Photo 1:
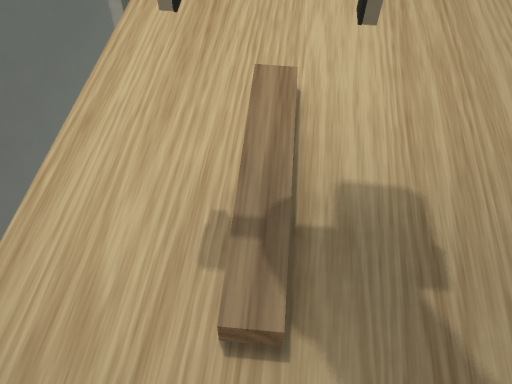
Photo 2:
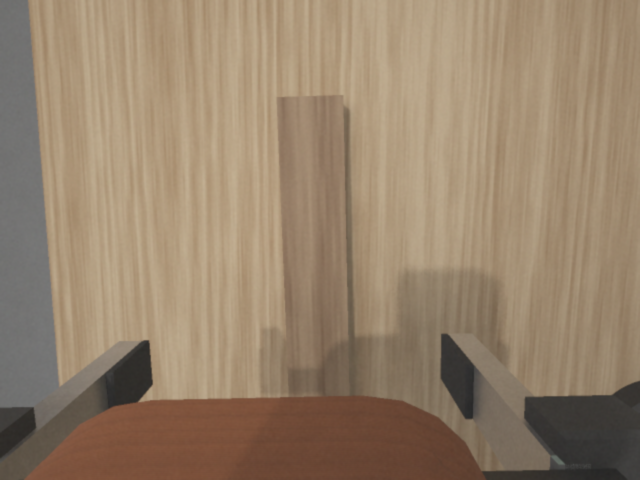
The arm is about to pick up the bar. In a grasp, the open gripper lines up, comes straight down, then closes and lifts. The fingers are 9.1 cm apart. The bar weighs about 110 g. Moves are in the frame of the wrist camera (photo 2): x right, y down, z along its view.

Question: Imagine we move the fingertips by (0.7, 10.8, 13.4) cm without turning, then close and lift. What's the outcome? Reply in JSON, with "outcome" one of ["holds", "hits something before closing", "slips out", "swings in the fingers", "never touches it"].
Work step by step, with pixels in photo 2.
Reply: Open fingertips: (247, 471) and (391, 469)
Their height above the table: 1.3 cm
Way in: clear.
The fingers overlap it by 0.8 cm from their tips.
Width at the pads: 3.5 cm
Once gripped, the pads press on it head-on.
Weight: about 110 g
Center of mass: (316, 295), 11.1 cm horizontally from the middle of where it's gripped
The pads can hold that.
Answer: {"outcome": "holds"}

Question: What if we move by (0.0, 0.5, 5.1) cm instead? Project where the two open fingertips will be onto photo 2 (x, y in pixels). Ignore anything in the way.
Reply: (198, 338) and (406, 334)

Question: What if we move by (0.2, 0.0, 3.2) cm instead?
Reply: (188, 338) and (421, 333)

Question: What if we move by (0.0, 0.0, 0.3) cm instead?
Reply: (156, 359) and (437, 352)

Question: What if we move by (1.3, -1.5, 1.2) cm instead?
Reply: (201, 308) and (467, 302)
